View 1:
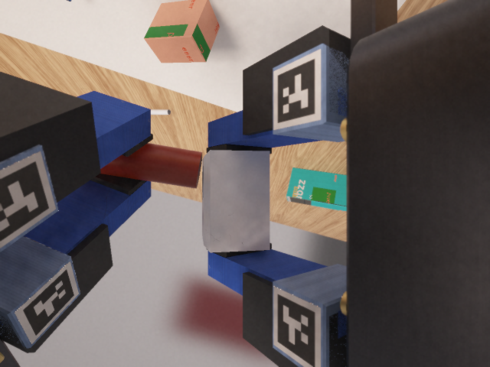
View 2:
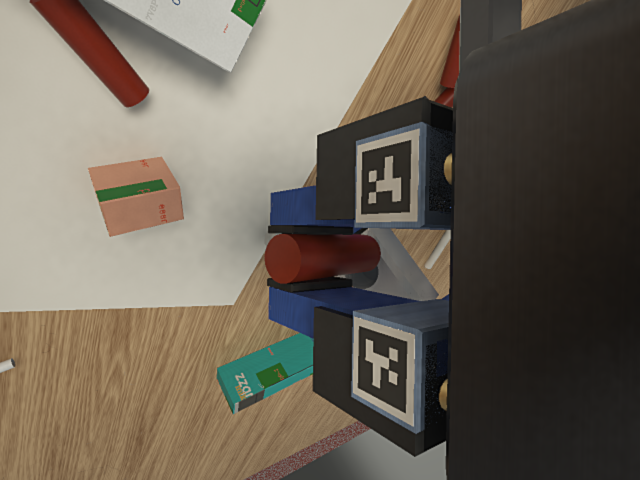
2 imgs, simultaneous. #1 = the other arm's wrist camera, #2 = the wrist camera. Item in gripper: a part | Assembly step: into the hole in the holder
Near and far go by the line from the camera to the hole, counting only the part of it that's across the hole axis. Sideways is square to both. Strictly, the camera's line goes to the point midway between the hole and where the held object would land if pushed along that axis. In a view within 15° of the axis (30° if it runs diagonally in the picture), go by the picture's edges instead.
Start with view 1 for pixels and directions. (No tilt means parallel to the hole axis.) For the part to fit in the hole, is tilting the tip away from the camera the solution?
Yes
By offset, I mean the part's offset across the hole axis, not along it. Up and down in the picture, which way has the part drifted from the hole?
Up
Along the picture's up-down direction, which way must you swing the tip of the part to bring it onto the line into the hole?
Upward
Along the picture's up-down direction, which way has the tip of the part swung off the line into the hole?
Downward
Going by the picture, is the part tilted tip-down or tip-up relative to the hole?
tip-down
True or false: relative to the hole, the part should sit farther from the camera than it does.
True
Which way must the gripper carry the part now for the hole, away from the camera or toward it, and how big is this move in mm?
Away from the camera, 5.6 mm.
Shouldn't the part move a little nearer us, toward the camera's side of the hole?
No
